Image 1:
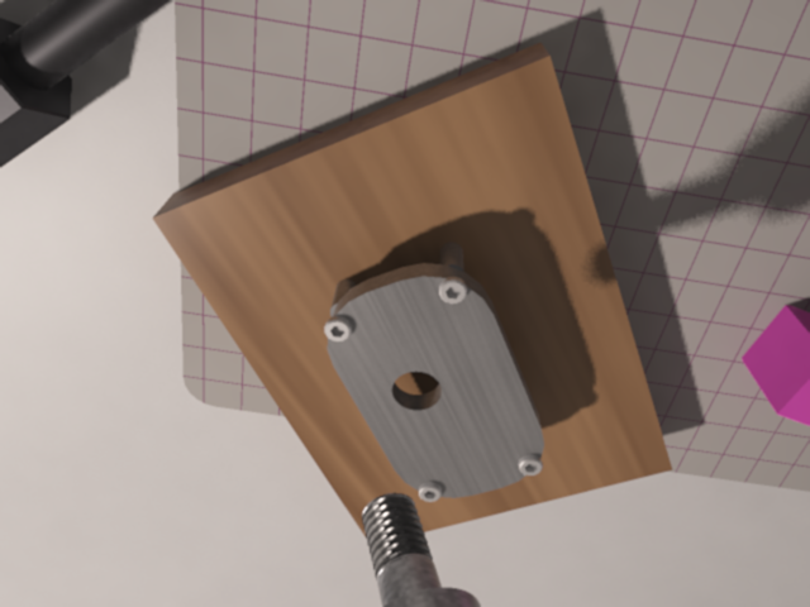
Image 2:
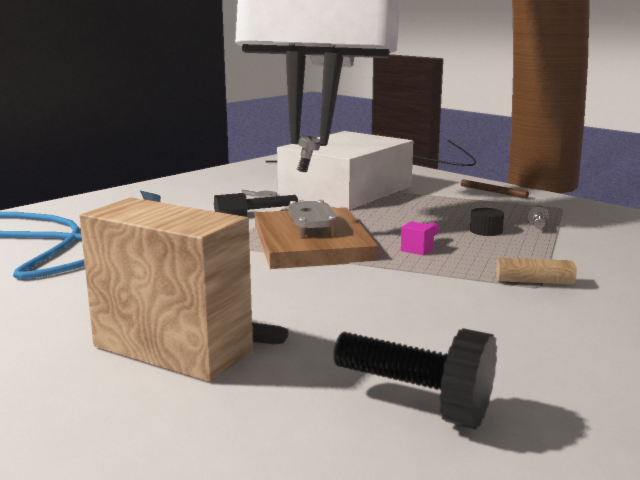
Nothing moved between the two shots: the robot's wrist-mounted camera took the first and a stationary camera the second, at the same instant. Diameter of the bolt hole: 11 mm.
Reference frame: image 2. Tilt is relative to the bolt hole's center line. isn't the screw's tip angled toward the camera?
no
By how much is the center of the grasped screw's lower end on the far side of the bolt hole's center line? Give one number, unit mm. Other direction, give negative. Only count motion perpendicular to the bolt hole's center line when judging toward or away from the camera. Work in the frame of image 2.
2.0
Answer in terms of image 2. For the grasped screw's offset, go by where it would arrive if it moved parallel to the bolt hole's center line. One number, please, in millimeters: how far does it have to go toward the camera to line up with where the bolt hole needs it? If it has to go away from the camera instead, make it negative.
+2.0 mm
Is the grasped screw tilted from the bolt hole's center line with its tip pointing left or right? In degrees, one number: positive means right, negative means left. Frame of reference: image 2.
-15
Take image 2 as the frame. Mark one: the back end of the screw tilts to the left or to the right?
right
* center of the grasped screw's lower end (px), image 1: (388, 511)
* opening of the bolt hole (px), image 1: (416, 391)
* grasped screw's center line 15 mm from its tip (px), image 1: (409, 585)
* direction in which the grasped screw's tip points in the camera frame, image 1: [-0.24, -0.53, 0.81]
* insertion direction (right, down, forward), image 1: [0.03, -0.53, 0.85]
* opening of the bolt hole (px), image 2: (306, 209)
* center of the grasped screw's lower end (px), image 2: (301, 170)
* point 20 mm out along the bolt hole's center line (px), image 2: (306, 187)
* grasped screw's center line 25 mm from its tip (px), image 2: (309, 143)
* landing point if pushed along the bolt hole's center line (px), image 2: (302, 209)
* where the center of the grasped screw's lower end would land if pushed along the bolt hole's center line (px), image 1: (397, 387)
